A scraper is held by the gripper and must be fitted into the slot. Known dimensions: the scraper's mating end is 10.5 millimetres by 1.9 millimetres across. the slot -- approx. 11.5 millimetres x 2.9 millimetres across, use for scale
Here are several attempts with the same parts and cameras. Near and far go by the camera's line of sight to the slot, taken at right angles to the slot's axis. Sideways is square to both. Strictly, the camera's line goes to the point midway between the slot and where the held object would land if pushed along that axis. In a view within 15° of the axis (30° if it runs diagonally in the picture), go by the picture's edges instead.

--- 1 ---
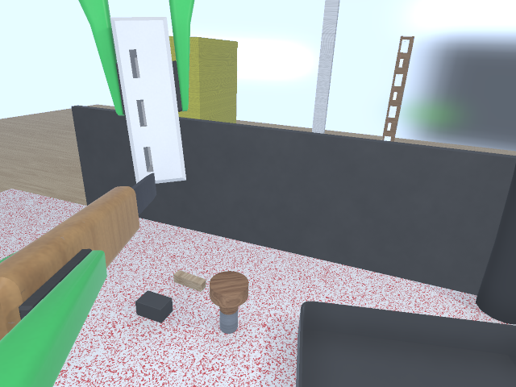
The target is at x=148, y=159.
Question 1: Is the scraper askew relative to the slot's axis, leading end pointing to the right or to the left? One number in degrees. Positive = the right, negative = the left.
11
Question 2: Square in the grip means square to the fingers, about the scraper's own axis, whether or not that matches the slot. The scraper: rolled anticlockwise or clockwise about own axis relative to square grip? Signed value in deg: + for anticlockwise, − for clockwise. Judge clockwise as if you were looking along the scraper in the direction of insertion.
3
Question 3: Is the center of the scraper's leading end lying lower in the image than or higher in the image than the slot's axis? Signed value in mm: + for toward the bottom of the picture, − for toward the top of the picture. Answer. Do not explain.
10.6
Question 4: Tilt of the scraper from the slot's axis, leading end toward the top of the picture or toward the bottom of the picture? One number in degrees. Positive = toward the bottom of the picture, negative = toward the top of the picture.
-1
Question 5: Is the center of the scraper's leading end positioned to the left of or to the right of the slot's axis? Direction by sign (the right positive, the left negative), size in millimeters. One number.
2.0
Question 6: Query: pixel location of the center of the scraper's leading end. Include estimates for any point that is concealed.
x=154, y=183

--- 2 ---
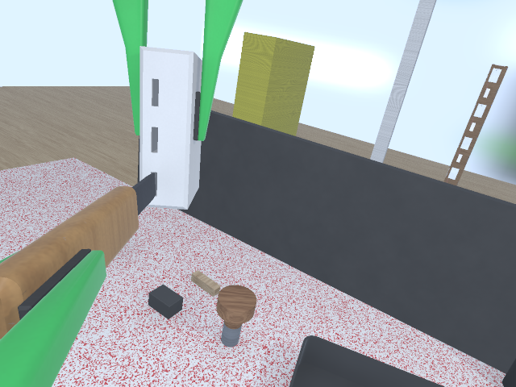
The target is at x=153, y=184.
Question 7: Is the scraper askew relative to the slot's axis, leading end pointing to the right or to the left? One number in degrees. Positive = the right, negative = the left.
0
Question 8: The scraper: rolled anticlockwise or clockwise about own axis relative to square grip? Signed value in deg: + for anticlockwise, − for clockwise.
0
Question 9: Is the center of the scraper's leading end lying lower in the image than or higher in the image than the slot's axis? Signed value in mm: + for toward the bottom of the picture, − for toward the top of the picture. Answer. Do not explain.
-1.2
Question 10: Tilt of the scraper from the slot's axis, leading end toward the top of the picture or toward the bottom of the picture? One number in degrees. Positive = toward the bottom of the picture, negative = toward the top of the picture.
0
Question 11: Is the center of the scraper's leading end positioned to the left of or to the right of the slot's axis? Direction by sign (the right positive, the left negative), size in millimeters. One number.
1.4
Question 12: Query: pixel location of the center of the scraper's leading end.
x=154, y=183

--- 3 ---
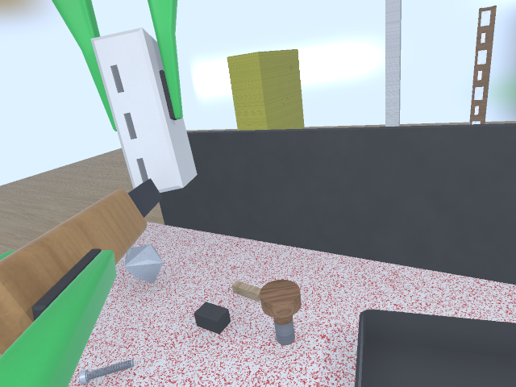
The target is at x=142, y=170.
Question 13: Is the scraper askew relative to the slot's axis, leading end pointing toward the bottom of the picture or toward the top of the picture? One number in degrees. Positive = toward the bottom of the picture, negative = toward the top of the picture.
-2
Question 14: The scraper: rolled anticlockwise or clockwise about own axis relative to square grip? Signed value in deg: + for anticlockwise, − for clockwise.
29
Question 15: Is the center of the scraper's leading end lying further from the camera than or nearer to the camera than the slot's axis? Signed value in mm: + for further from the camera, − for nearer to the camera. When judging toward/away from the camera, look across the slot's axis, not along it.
-2.0
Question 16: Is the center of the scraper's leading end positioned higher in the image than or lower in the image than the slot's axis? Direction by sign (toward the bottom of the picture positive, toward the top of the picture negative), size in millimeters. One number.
9.6
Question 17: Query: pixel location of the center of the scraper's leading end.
x=155, y=188

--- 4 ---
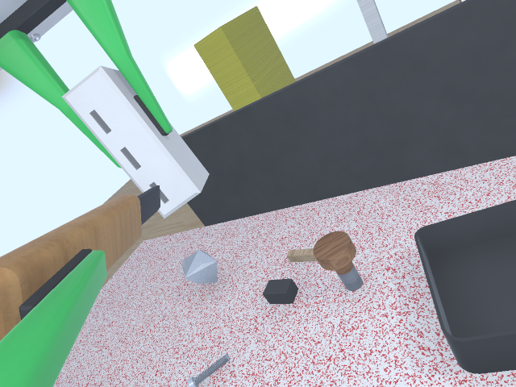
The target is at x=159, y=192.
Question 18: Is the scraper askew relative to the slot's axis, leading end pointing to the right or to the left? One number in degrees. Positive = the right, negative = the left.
1
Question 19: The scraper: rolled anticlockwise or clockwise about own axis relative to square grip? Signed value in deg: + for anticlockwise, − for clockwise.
0
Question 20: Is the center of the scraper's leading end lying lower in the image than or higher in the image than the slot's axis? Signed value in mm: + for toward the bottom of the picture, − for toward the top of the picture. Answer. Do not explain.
-0.6
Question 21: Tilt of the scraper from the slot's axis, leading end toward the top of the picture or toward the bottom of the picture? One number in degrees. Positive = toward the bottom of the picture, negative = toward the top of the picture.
4
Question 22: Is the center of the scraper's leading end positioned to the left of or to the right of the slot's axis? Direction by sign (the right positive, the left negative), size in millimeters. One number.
1.9
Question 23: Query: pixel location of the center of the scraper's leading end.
x=159, y=196
